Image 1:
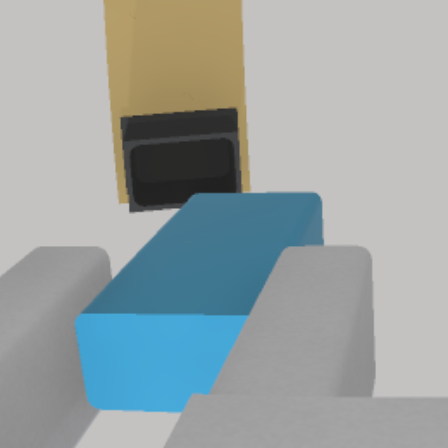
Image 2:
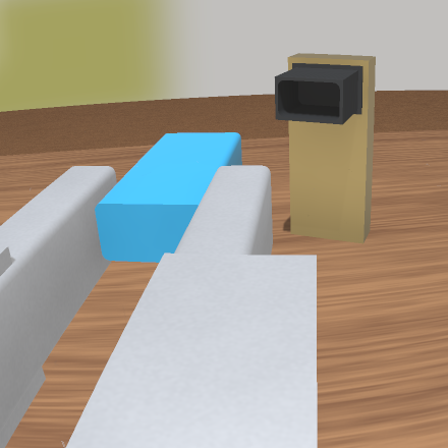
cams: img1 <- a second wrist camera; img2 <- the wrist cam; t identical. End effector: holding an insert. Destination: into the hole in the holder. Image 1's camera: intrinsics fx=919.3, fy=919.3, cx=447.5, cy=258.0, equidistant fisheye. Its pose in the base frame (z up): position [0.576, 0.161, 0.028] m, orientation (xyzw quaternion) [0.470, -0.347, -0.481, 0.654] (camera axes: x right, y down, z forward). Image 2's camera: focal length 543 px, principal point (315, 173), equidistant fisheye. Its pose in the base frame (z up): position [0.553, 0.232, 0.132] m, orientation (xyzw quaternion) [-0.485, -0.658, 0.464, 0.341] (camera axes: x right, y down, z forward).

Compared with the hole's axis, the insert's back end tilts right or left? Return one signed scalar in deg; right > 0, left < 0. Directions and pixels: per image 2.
+17
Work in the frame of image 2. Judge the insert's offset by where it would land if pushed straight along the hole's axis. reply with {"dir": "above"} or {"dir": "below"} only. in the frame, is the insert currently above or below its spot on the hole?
{"dir": "below"}
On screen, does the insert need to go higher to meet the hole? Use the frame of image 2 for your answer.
Yes
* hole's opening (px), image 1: (183, 172)
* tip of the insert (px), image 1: (256, 228)
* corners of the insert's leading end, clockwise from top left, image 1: (189, 193), (321, 192), (324, 264), (195, 264)
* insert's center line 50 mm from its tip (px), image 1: (190, 331)
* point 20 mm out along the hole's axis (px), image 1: (185, 189)
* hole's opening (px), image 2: (308, 100)
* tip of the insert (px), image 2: (202, 154)
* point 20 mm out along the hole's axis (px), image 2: (293, 110)
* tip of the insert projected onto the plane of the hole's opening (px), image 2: (280, 106)
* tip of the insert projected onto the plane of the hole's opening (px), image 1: (229, 154)
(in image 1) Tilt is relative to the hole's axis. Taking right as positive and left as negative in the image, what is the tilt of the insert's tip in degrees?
17°
